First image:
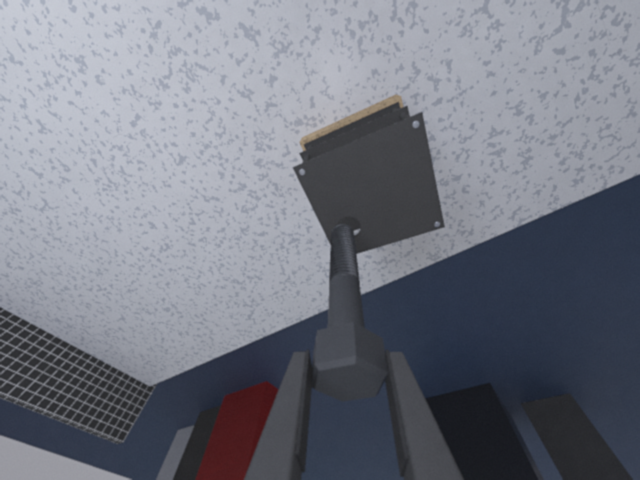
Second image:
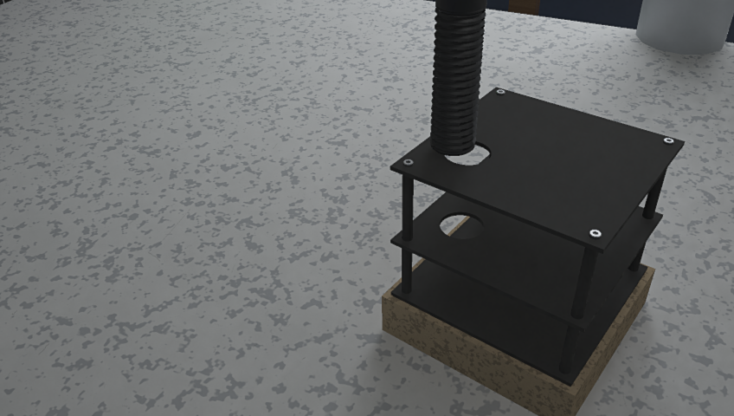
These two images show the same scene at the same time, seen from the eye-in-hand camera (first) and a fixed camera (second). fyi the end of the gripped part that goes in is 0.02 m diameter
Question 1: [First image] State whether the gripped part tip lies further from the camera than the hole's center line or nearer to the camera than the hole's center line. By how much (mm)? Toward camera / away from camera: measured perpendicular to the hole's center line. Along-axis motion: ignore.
further, 4.0 mm
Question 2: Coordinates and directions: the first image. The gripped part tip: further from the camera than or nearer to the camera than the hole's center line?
further
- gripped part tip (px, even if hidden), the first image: (342, 233)
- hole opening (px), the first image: (348, 227)
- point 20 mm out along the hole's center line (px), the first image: (349, 240)
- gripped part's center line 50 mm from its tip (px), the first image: (344, 273)
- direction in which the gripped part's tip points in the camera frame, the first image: [0.05, -0.55, 0.83]
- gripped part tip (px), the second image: (452, 145)
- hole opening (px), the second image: (467, 152)
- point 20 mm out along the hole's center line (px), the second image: (470, 111)
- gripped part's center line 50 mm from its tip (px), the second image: (459, 34)
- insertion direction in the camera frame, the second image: [0.03, 0.81, 0.59]
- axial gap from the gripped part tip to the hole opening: 2.5 mm
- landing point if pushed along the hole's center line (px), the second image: (452, 150)
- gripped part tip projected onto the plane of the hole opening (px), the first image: (342, 232)
